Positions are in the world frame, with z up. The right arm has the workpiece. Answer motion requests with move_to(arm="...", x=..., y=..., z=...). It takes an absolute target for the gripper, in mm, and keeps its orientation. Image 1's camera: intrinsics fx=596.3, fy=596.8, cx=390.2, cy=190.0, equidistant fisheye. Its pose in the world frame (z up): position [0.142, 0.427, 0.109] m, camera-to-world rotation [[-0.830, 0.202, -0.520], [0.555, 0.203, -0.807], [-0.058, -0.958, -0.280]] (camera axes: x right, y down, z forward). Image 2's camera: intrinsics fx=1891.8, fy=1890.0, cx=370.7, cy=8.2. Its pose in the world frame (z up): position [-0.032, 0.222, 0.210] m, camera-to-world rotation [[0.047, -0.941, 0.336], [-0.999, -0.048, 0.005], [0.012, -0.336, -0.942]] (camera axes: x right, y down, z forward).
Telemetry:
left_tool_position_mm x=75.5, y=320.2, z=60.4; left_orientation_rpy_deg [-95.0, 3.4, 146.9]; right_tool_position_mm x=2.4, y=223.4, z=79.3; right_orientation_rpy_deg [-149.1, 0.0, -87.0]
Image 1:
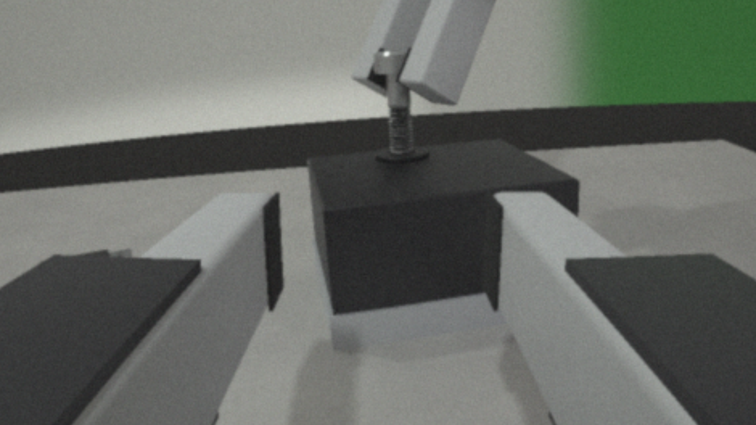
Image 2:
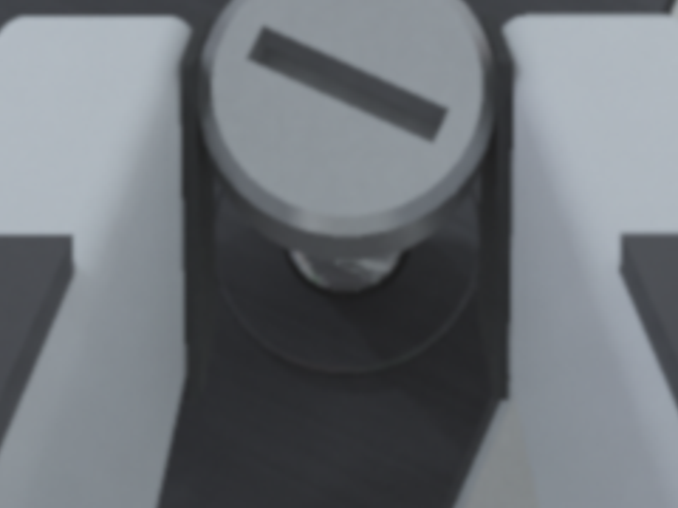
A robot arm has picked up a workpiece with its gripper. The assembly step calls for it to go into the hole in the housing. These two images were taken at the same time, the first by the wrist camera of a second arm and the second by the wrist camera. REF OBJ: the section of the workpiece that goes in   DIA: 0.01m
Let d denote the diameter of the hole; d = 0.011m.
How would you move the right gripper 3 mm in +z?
move_to(arm="right", x=2.4, y=223.4, z=82.3)
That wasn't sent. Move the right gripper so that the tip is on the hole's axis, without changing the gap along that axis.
move_to(arm="right", x=2.3, y=223.3, z=79.3)
